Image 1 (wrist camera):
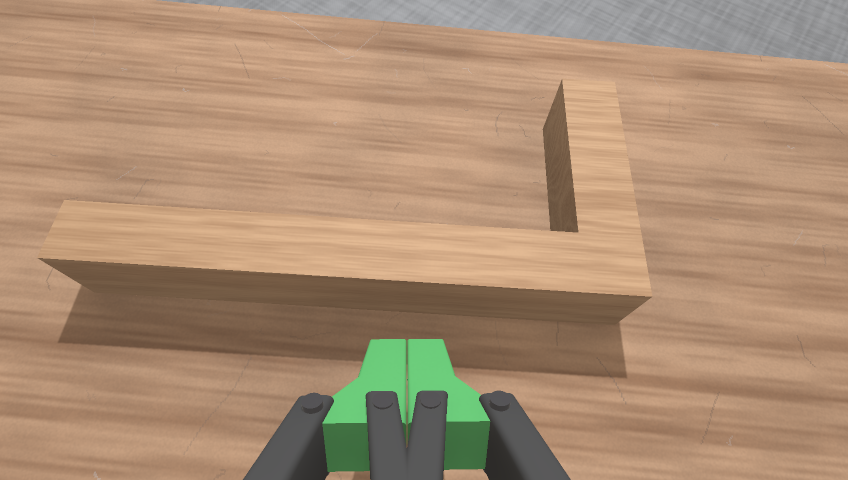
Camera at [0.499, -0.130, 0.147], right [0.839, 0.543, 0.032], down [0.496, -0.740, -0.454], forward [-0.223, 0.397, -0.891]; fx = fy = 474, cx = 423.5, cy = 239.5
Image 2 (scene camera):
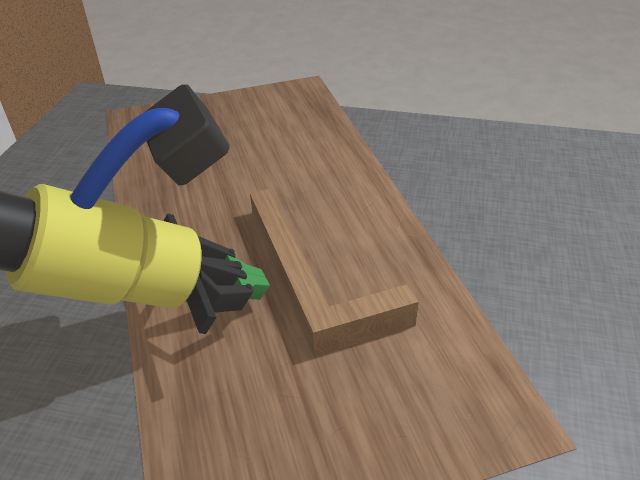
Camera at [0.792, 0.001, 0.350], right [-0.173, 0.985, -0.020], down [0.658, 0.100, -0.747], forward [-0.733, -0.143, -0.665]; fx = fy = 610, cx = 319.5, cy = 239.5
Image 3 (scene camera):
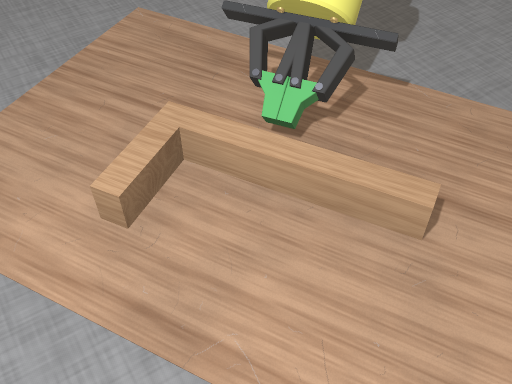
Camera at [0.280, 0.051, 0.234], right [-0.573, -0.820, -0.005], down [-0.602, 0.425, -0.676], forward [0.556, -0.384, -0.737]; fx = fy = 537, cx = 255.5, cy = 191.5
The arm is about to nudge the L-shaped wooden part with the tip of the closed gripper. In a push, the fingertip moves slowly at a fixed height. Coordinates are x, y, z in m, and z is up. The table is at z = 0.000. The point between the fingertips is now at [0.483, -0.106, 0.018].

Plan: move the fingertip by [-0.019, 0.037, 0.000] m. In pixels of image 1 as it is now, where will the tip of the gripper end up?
[423, 227]

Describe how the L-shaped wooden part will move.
It slides along with almost no turn.
